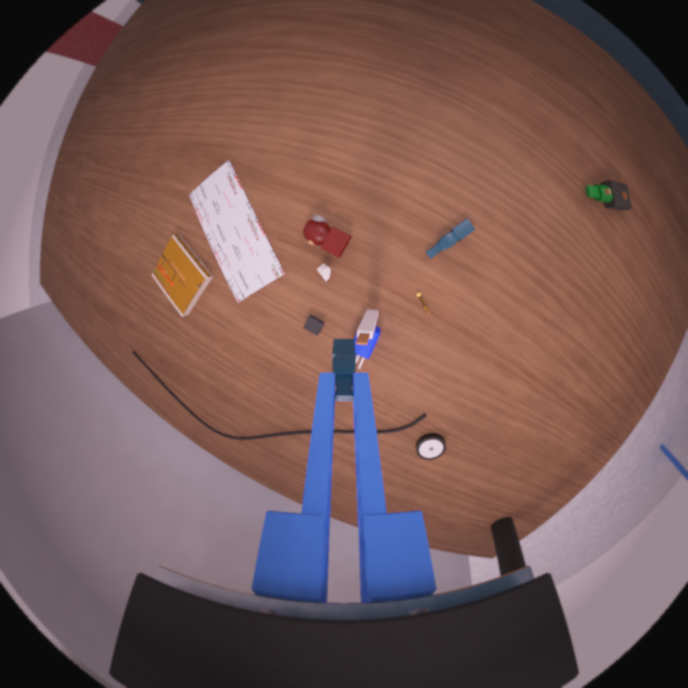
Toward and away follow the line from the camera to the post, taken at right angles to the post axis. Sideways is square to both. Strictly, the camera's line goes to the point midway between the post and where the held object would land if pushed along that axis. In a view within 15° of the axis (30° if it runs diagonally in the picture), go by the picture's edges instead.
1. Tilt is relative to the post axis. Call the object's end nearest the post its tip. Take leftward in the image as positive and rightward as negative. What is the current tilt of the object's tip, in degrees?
12°
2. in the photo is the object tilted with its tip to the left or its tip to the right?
left
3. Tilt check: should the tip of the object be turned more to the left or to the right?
right
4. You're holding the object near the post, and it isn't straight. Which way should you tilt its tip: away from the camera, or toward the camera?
away
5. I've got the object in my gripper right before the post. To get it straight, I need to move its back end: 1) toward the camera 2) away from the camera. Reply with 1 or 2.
1
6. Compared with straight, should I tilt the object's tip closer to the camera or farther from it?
Farther from the camera.
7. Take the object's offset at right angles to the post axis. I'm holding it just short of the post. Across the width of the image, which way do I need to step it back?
To the right.
